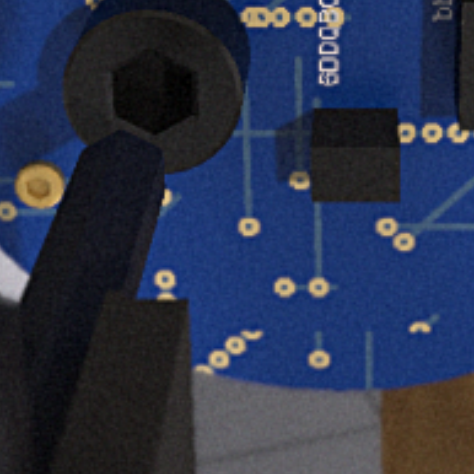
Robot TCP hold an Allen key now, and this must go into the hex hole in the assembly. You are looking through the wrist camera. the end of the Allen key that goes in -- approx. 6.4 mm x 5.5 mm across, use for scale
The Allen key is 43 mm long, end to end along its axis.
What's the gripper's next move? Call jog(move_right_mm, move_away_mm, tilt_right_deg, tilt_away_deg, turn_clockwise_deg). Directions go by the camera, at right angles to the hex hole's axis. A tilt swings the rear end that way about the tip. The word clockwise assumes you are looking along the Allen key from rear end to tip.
jog(0.2, 0.0, 0, 0, 0)
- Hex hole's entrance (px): (151, 96)
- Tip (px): (124, 168)
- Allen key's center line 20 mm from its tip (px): (66, 337)
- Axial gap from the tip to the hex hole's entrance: 11.9 mm
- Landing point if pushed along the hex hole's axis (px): (149, 96)
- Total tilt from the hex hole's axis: 0.1°
